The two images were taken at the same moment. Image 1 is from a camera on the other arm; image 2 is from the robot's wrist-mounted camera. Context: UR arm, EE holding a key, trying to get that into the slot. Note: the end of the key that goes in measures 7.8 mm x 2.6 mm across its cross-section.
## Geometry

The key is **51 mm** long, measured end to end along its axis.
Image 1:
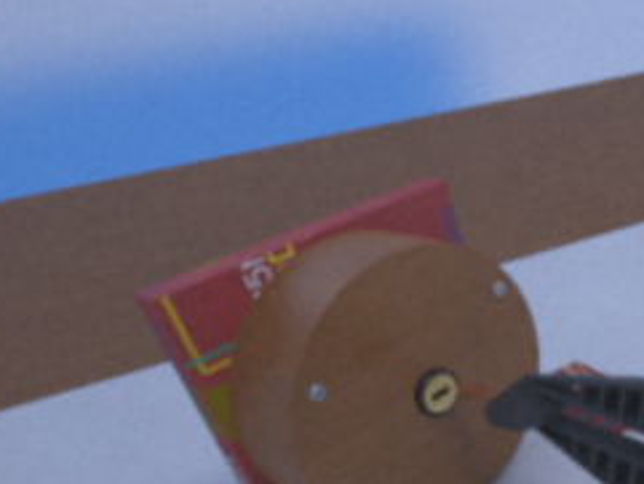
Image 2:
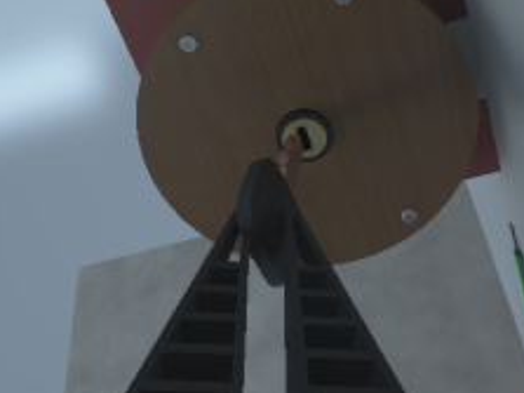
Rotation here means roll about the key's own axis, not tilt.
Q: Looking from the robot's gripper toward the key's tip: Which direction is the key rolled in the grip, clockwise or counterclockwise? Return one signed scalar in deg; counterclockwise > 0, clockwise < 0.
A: 28
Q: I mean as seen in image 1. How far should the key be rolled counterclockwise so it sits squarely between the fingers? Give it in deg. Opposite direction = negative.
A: -28
